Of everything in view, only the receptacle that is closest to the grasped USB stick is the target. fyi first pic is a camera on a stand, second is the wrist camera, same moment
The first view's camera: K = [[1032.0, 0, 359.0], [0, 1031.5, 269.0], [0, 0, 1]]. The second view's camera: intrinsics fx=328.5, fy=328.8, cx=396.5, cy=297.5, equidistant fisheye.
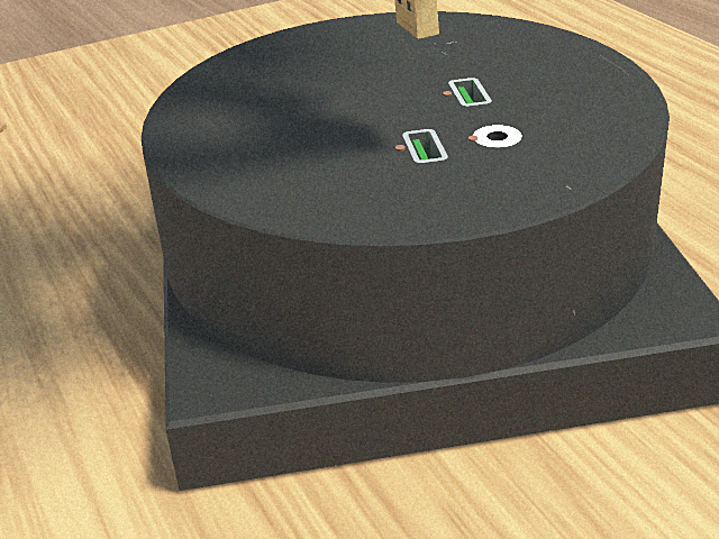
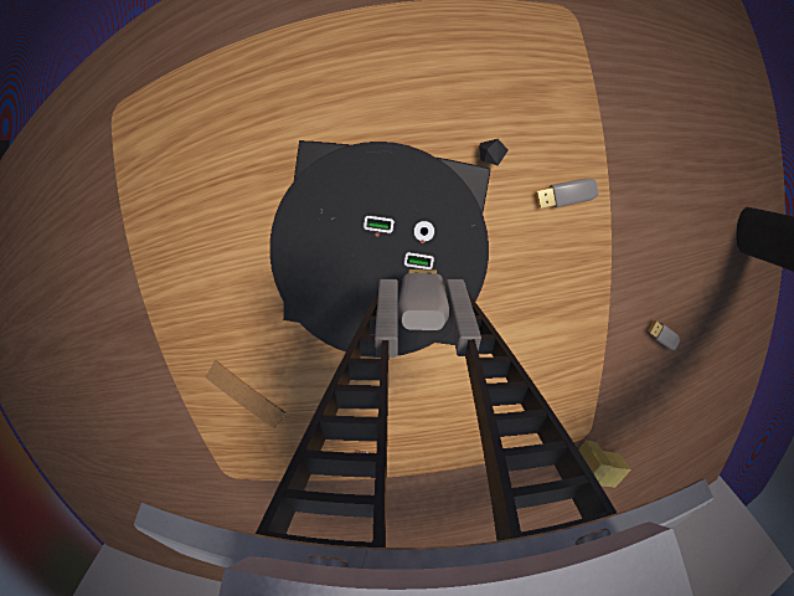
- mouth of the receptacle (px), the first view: (424, 145)
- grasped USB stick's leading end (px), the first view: (417, 29)
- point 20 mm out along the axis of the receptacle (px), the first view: (422, 55)
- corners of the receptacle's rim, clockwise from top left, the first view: (407, 134), (429, 131), (442, 157), (419, 160)
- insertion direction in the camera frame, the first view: [0.06, 0.83, 0.56]
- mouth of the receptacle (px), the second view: (419, 261)
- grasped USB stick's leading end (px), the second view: (422, 274)
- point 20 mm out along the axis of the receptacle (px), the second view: (422, 269)
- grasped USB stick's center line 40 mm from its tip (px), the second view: (423, 309)
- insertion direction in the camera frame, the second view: [0.00, -0.31, 0.95]
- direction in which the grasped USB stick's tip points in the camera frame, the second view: [0.07, -0.35, 0.94]
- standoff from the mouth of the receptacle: 25 mm
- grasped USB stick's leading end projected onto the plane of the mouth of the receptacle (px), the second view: (418, 262)
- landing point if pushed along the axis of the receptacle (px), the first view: (421, 146)
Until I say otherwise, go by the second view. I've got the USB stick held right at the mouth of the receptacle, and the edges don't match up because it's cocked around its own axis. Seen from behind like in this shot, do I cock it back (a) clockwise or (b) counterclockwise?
a
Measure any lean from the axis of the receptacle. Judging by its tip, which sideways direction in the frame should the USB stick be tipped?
Left
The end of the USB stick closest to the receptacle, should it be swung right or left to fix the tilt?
It should be swung left.
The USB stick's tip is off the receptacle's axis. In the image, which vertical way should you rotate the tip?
Down
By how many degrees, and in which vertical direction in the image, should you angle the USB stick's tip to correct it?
2° down
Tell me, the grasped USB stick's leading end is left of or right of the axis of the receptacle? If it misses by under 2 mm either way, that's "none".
none
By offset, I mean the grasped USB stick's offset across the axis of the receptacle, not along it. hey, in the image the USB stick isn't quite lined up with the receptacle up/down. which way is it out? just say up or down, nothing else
down
